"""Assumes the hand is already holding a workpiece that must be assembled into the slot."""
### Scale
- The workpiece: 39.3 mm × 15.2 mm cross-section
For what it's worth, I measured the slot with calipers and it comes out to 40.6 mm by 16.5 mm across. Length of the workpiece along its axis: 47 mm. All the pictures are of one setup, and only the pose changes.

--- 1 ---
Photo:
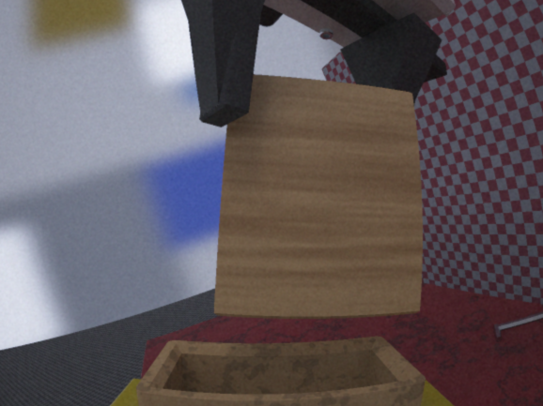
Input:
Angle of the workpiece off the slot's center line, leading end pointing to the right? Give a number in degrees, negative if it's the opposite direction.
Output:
-2

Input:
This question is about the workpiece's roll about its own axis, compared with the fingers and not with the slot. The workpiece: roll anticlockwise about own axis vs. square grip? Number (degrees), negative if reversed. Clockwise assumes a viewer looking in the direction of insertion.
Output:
-30

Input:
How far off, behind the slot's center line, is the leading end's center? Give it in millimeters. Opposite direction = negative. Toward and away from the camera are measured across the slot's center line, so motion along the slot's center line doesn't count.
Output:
8

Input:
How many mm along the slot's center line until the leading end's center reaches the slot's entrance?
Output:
9 mm

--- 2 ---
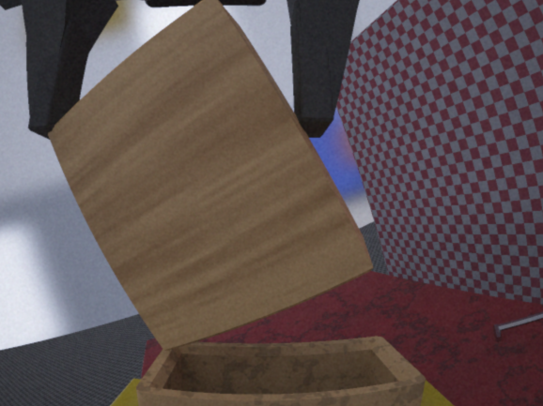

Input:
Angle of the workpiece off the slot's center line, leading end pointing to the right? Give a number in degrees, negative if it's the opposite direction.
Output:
29

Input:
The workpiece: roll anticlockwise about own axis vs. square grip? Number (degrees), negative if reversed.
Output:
-15

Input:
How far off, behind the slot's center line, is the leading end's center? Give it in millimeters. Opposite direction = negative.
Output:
0

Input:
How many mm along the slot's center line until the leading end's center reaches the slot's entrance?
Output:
13 mm

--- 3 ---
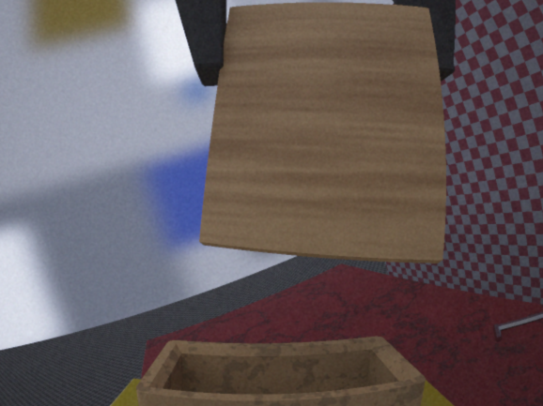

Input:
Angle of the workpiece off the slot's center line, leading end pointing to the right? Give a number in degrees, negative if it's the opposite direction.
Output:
-5

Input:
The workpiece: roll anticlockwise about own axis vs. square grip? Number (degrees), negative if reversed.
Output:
-13

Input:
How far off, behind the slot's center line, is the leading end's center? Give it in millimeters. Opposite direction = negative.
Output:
1

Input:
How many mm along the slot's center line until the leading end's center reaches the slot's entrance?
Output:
21 mm

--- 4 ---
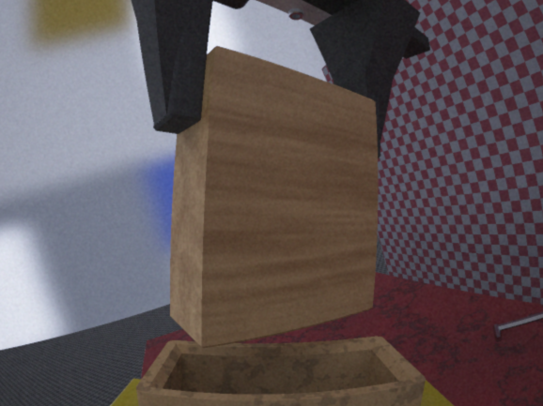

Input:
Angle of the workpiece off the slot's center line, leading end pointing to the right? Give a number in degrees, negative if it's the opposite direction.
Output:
-2

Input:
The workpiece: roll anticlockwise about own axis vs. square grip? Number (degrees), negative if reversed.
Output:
0

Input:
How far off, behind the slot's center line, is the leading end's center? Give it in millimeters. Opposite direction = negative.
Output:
6

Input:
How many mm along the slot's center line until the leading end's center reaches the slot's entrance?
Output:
8 mm

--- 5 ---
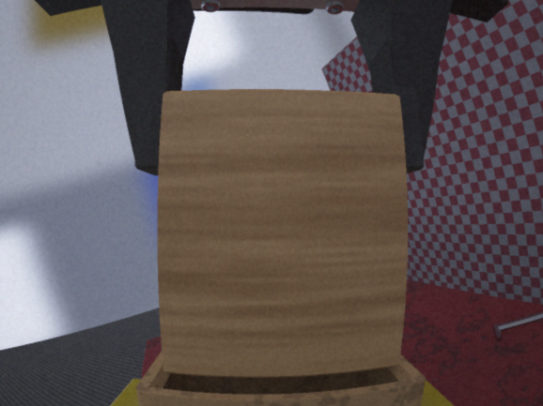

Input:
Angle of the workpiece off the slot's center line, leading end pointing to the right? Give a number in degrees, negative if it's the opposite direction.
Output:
0

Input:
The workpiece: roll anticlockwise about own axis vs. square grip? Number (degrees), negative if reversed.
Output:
0

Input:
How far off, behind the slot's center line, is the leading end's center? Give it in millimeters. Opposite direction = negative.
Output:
0

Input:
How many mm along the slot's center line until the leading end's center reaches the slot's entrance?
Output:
2 mm

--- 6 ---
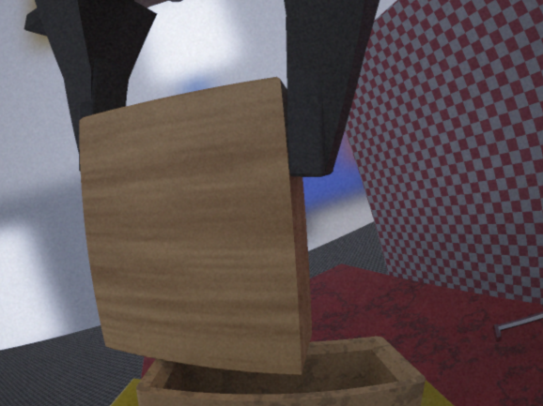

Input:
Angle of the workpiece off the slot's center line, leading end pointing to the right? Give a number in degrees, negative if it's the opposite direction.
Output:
5

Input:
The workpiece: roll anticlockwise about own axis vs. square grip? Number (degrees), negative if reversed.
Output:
6

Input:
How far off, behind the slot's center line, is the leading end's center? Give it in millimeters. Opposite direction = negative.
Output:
5

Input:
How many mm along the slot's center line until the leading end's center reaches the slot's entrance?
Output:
2 mm

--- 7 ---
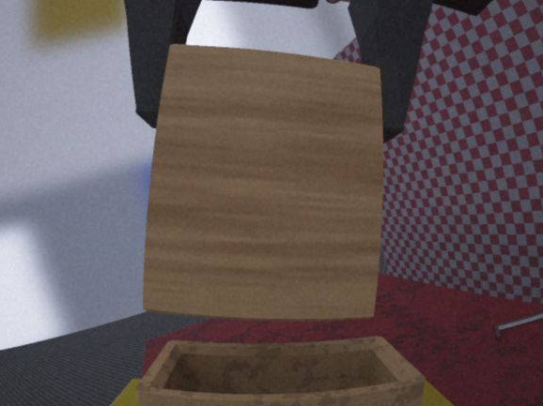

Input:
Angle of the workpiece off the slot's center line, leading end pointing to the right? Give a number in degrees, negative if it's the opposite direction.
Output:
-4

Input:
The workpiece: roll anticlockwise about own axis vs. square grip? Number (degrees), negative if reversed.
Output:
5

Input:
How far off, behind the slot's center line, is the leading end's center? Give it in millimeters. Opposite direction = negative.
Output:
3

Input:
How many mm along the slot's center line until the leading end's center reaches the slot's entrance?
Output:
11 mm

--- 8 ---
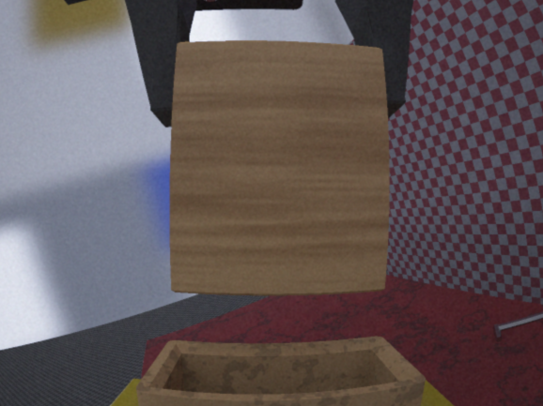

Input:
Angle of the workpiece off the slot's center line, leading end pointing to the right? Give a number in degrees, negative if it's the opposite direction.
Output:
-1

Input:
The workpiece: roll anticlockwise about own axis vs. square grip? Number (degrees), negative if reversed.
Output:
0

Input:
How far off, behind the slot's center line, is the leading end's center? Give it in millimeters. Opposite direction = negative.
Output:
9

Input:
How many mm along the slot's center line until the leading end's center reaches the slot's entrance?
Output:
14 mm
